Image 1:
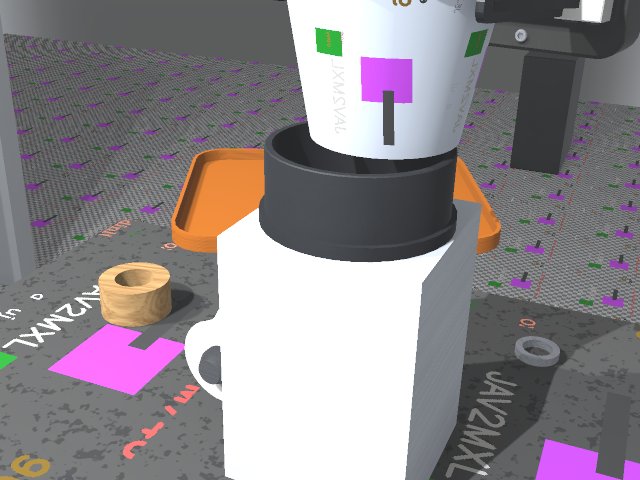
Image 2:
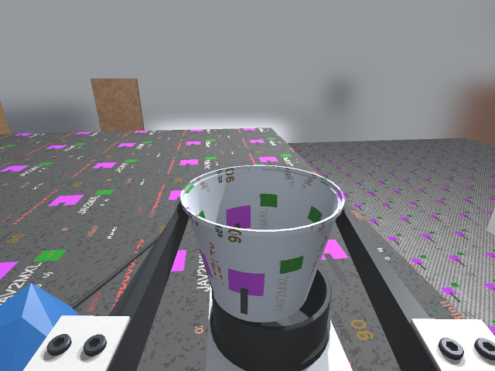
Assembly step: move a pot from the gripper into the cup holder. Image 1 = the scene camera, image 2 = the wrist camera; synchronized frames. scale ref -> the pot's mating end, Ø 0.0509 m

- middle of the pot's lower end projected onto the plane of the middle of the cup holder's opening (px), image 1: x=383, y=143
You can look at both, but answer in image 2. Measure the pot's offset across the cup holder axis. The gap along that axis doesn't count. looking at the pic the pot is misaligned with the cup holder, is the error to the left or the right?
to the left
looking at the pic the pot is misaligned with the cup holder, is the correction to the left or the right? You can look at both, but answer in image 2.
to the right
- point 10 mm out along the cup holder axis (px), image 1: x=362, y=115
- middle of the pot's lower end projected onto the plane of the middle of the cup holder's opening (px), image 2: x=259, y=288
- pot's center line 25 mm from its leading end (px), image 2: x=260, y=244
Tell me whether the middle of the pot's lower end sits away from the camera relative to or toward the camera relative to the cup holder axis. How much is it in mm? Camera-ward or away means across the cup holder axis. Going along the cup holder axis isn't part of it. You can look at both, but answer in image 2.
5.7 mm toward
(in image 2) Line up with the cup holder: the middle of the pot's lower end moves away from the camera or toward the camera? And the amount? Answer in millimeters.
5.7 mm away
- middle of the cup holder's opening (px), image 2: x=270, y=281
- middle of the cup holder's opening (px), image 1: x=360, y=143
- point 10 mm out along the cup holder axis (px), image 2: x=271, y=266
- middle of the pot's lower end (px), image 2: x=259, y=284
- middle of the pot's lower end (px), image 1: x=384, y=135
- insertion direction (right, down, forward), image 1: [-0.02, 0.91, 0.42]
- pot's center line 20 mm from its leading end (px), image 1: x=387, y=77
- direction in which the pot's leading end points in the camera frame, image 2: [0.00, 0.92, 0.40]
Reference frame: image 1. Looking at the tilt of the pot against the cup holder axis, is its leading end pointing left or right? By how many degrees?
0°
